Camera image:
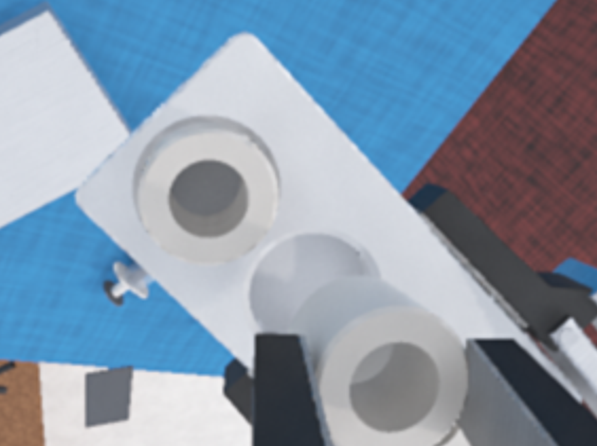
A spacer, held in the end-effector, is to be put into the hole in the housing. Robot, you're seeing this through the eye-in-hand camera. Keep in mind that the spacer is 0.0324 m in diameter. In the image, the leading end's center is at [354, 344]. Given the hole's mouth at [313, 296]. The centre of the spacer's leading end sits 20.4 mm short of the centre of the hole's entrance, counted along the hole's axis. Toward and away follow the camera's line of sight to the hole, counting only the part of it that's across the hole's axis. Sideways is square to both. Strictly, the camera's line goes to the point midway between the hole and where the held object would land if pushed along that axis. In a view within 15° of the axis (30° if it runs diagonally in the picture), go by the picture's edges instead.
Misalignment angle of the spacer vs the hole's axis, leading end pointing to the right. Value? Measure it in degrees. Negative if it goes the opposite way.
-6
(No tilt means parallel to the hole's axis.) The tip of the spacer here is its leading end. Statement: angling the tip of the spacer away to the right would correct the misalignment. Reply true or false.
true
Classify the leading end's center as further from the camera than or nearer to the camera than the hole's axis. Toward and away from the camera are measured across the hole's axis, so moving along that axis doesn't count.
further
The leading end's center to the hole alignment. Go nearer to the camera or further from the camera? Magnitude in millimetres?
nearer, 6.0 mm
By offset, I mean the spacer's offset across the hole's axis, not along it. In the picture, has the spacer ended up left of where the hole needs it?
No
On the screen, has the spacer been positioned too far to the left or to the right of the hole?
It has been positioned too far to the right.
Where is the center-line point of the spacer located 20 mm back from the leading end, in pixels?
[391, 383]
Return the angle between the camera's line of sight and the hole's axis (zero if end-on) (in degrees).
24°
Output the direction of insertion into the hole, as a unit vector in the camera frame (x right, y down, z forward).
[-0.06, -0.18, 0.98]
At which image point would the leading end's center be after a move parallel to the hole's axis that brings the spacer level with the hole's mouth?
[333, 309]
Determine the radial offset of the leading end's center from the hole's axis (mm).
6.7 mm
